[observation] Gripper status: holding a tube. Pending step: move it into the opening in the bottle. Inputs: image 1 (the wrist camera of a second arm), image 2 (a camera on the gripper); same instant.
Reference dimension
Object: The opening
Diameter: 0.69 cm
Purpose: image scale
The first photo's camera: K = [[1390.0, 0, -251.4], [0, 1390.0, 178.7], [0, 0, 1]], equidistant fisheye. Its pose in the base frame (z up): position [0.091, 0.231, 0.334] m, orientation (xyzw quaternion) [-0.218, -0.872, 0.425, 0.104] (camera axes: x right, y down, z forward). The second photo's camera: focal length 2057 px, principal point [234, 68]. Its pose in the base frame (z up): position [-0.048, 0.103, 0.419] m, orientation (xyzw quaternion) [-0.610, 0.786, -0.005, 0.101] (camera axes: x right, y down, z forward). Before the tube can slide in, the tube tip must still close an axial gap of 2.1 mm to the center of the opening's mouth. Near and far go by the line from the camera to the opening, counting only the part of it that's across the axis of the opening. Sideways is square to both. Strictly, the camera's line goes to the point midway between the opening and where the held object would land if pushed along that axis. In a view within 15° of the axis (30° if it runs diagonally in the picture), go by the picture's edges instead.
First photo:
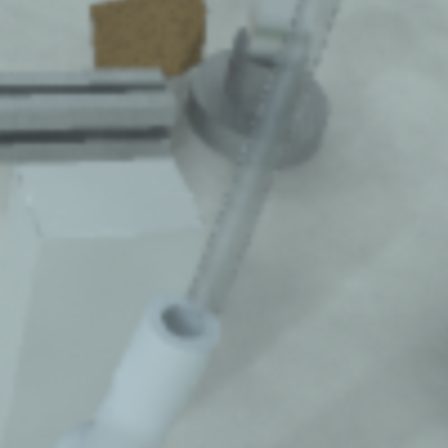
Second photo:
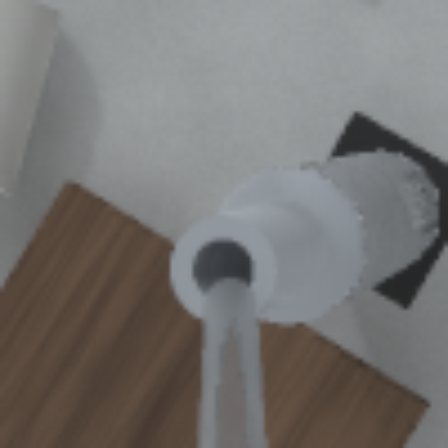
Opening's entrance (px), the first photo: [183, 322]
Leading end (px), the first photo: [203, 303]
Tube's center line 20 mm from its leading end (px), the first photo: [251, 185]
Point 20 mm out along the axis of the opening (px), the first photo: [230, 222]
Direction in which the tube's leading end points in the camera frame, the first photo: [-0.21, 0.88, 0.42]
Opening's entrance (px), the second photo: [223, 270]
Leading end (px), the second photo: [230, 303]
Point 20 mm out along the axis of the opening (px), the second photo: [177, 287]
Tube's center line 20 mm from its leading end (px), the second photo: [231, 353]
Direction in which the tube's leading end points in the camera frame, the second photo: [0.00, -0.13, 0.99]
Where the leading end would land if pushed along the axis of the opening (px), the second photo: [235, 301]
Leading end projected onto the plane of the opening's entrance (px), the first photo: [198, 313]

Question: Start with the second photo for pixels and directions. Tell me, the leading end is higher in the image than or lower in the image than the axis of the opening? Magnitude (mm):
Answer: 3.4 mm lower

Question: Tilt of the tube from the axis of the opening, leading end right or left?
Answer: Left

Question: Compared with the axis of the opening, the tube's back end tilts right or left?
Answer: Right

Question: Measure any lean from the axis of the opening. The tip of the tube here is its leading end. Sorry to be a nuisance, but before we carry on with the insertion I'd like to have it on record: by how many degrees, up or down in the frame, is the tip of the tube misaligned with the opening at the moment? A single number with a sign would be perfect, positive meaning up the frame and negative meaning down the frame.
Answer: +8°

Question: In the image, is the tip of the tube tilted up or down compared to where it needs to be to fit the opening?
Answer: up
